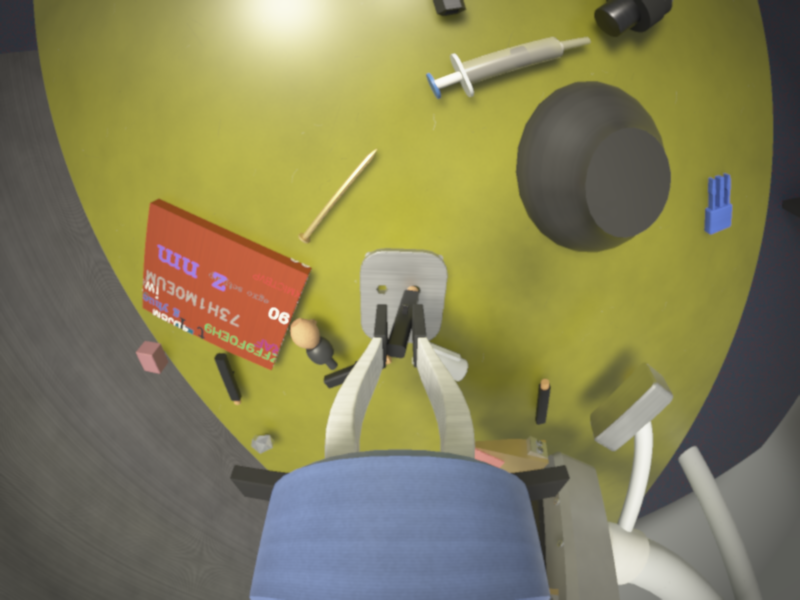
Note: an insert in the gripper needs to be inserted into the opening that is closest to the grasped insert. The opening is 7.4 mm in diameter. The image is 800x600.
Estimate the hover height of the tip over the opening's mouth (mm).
1.3 mm
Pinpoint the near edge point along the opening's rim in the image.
(414, 285)
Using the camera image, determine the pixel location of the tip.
(412, 290)
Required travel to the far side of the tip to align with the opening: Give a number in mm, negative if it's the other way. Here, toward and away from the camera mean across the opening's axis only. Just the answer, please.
0.8
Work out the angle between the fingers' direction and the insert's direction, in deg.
11°
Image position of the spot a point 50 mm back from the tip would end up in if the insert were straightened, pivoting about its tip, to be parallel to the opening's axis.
(416, 345)
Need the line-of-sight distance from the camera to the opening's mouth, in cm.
19.6 cm
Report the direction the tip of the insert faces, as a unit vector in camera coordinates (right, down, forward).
[0.18, -0.56, 0.81]
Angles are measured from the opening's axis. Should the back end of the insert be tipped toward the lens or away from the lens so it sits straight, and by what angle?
Toward the lens, 2°
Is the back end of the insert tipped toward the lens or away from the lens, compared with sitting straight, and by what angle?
Away from the lens, 2°
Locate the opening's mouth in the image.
(414, 290)
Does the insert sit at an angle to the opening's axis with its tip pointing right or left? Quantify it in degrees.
right, 11°
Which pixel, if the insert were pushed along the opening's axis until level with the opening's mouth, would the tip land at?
(412, 289)
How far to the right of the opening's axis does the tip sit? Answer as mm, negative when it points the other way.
-1.1
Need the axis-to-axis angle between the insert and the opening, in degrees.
11°
